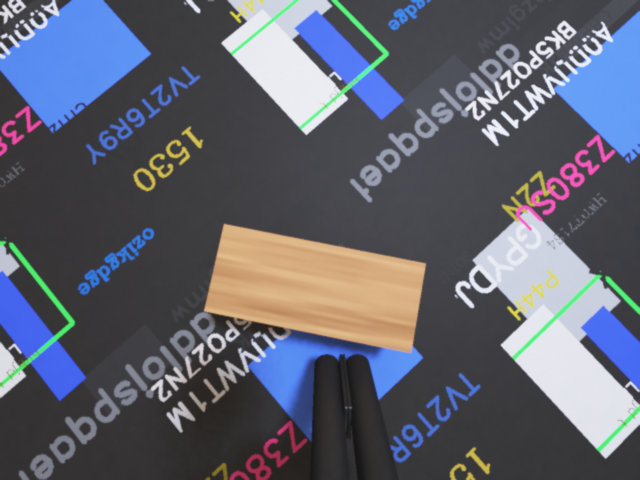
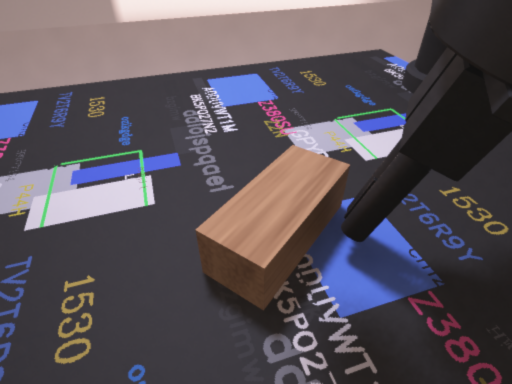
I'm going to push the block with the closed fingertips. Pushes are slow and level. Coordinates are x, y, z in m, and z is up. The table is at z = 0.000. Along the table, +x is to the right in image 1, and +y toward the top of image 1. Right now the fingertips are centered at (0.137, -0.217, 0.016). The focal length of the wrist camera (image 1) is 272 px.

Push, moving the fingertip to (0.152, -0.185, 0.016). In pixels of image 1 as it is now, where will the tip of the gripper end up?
(369, 302)

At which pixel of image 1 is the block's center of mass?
(316, 284)

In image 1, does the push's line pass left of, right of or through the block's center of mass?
Right of it

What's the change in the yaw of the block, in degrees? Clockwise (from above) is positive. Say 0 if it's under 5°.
-25
